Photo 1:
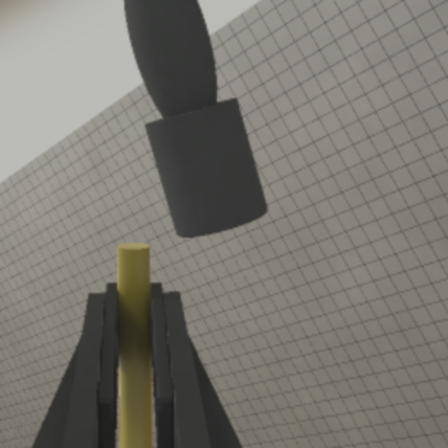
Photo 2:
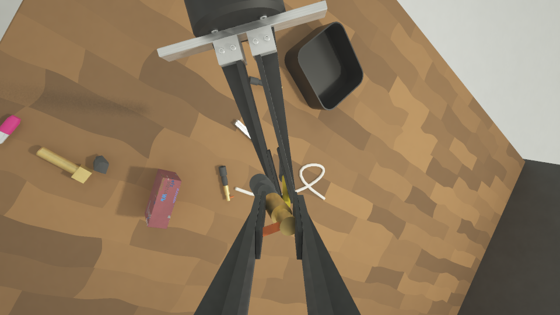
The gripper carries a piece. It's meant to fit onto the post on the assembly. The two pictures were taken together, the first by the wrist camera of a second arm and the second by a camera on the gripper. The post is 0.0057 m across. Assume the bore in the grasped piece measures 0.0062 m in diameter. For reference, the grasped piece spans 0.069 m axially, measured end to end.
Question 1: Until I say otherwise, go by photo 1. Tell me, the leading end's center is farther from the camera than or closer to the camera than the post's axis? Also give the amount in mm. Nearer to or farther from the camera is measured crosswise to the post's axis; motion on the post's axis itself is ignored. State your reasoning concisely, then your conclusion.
Photo 1: leading end at [222, 223], post at [133, 245]
Photo 2: leading end at [259, 183], post at [286, 205]
Let g be the gap along the axis, d the offset away from photo 1's camera, and s the offset to the right in photo 1
s ≈ 14.0 mm
In photo 1 it looks 3.1 mm out along the axis: 0.98 g + 0.19 d - 0.01 s = 3.1
In photo 2 it looks -15.1 mm out along the axis: 0.4 g + 0.9 d + 0.15 s = -15.1
Solving: g = 7.7 mm, d = -22.5 mm
Answer: closer, 22.5 mm

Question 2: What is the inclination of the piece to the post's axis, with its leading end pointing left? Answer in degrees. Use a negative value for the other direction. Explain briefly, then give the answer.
Leading end at [222, 223]
30 mm back along its center line: [164, 20]
If it were straight, that would be at [221, 11]
The difference has a component of 57.1 px left
At about 7.13 px/mm, that's 57.1 / 7.13 = 8.0 mm
Its back end leans asin(8.0 / 30) = 15° that way, so its leading end points right
Answer: -15

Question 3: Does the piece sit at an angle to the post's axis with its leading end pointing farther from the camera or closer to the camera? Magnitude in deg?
0 degrees
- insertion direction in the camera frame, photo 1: [0.02, 0.99, 0.10]
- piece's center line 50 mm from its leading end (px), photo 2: [278, 210]
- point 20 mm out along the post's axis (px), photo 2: [286, 217]
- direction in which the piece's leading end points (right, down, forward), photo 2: [-0.26, -0.18, 0.95]
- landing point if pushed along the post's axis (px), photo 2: [260, 179]
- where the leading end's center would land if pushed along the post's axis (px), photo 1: [222, 274]
